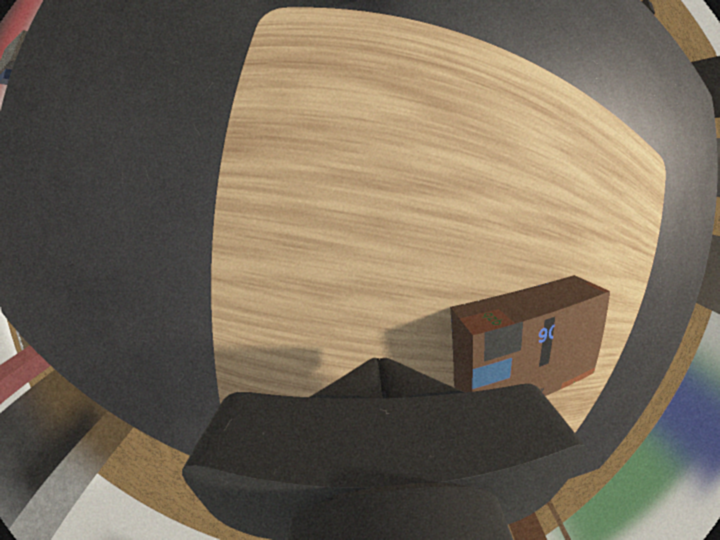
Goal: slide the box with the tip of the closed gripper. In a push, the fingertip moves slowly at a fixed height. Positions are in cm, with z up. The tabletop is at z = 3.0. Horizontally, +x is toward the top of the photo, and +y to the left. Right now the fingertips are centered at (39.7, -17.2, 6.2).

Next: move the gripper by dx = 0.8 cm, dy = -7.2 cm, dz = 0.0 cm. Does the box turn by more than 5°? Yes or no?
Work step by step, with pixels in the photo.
The push goes from (378, 366) to (508, 345).
In the photo, it goes mostly right.
The center of mass is at (532, 344). Projected to the push's height, it's at (543, 354).
The push's line passes above the center of mass.
Pushing right, above the center of mass, turns it clockwise.
Answer: Yes

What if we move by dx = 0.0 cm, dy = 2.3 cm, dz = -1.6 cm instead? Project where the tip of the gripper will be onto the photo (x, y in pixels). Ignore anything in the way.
(336, 350)
